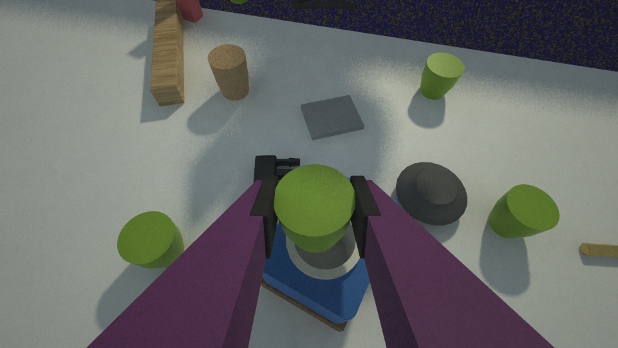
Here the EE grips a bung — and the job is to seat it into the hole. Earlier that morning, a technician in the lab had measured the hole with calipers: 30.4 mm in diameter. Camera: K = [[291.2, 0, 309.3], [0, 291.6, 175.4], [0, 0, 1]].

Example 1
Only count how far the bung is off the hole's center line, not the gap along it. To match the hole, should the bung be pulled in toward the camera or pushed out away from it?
Pulled in
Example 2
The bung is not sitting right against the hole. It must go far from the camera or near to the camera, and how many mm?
Near to the camera, by 1.2 mm.
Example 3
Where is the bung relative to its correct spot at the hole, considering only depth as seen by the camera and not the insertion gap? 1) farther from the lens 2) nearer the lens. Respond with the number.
1
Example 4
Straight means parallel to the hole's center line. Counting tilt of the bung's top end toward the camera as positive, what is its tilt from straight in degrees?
-3.6°
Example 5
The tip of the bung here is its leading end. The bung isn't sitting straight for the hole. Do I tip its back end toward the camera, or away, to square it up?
Toward
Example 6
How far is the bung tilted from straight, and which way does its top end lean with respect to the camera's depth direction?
3.6 degrees, top end away from the camera
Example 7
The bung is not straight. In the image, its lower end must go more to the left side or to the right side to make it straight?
left
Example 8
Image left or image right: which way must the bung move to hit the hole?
Image right
